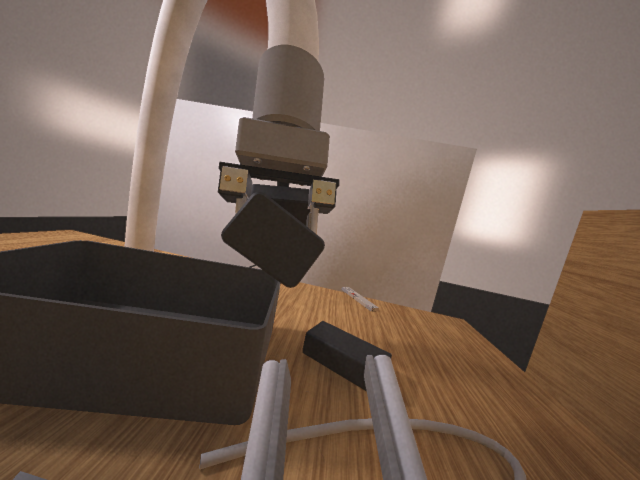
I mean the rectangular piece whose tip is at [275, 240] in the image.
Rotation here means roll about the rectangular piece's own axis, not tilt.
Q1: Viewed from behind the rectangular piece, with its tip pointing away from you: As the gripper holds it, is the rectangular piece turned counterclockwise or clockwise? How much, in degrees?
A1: 32.0 degrees counterclockwise
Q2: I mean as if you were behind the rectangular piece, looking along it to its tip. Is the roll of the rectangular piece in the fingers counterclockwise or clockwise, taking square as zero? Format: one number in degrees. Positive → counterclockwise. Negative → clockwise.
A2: 32.0
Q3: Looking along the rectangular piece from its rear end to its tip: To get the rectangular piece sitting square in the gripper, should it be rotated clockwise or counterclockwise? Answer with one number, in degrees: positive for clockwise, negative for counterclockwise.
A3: 32.0
